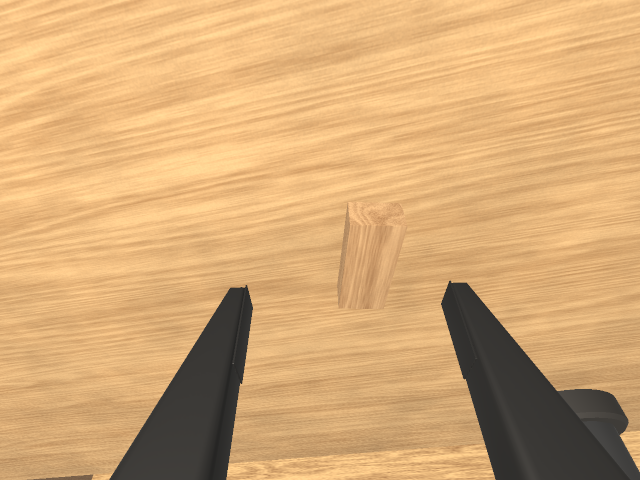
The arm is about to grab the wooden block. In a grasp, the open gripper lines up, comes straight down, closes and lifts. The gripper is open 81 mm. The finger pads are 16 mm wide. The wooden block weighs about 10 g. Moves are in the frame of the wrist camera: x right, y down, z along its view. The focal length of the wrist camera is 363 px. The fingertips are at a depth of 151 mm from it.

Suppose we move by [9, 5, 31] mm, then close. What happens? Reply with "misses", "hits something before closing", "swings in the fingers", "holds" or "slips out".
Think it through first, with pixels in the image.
Open fingertips: [280, 296] and [441, 293]
Their height above the table: 6 mm
Way in: clear.
The fingers overlap it by 8 mm from their tips.
Width at the pads: 21 mm
Once gripped, the pads press on it head-on.
Weight: about 10 g
Center of mass: [367, 260], 25 mm horizontally from the middle of where it's gripped
The pads can hold that.
Answer: holds

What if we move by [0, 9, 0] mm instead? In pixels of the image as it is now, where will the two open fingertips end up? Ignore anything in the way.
[250, 317] and [444, 313]
